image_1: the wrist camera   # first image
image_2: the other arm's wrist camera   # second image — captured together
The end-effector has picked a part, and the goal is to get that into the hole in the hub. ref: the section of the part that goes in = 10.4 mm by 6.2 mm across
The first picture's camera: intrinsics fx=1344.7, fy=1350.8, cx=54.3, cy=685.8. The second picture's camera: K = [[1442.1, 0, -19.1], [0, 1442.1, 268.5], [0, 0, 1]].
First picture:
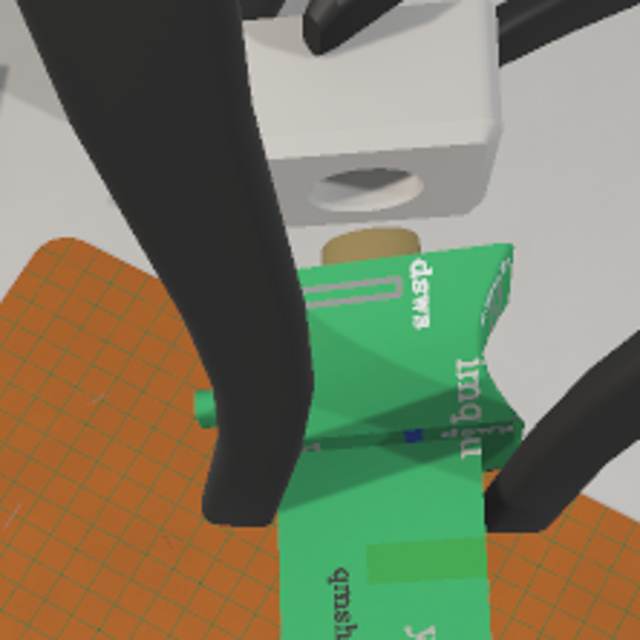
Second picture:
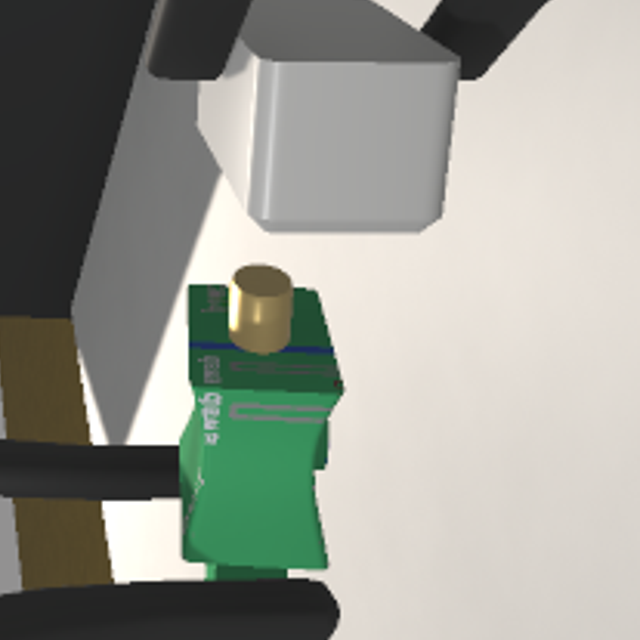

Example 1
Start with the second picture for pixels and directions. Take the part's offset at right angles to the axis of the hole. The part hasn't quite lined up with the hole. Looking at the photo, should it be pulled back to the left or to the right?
It should be pulled back to the right.
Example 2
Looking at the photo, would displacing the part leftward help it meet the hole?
No
